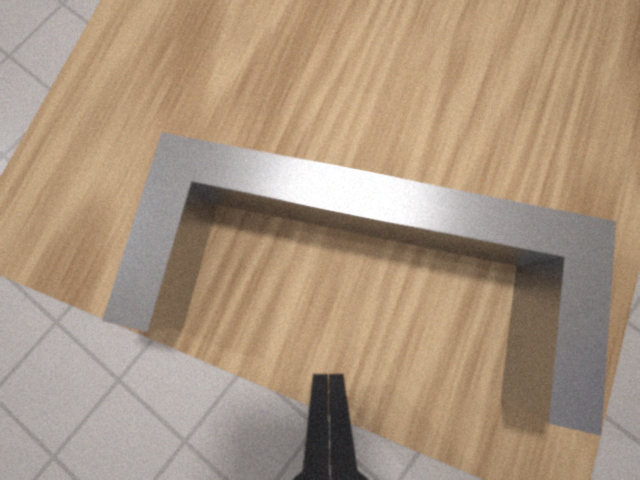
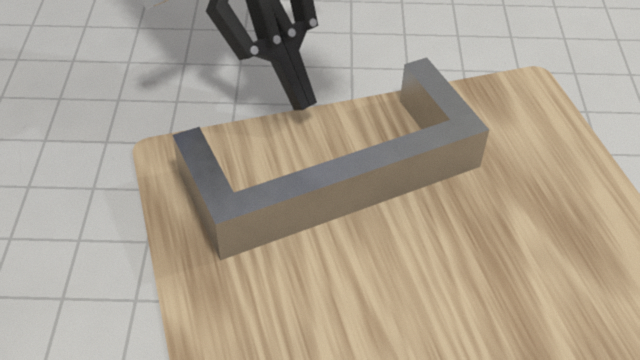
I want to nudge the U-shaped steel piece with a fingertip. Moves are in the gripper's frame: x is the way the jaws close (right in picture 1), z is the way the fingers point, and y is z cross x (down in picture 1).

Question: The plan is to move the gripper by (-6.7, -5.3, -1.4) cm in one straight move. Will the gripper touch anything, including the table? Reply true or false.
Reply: false
